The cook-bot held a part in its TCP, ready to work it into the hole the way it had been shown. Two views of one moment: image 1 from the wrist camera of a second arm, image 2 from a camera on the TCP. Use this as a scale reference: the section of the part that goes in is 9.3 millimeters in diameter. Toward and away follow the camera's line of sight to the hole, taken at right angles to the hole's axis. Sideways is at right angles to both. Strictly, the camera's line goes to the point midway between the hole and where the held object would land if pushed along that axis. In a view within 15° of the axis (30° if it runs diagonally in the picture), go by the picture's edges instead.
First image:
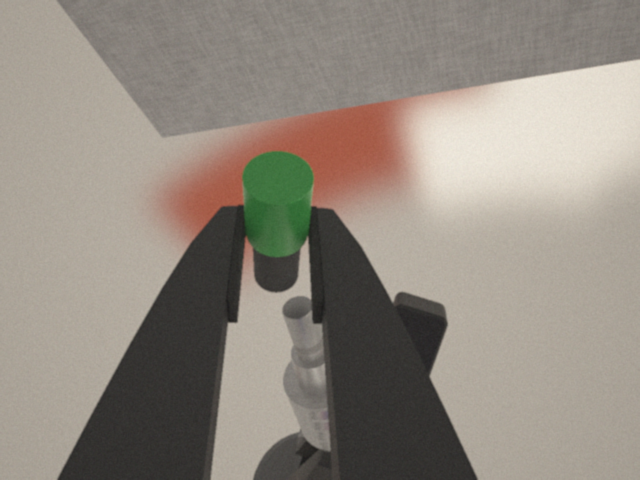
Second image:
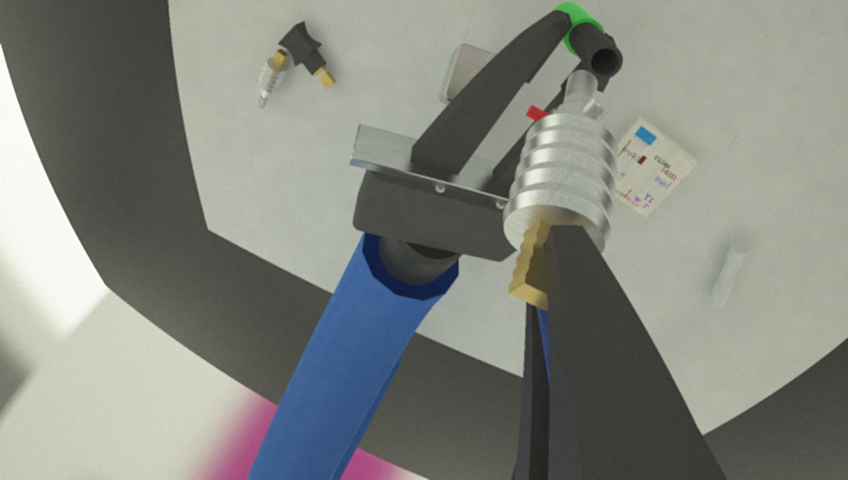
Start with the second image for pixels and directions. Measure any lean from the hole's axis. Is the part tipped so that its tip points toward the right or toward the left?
Its tip points toward the right.
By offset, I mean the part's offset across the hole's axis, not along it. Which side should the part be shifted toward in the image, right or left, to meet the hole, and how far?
Right, 10 mm
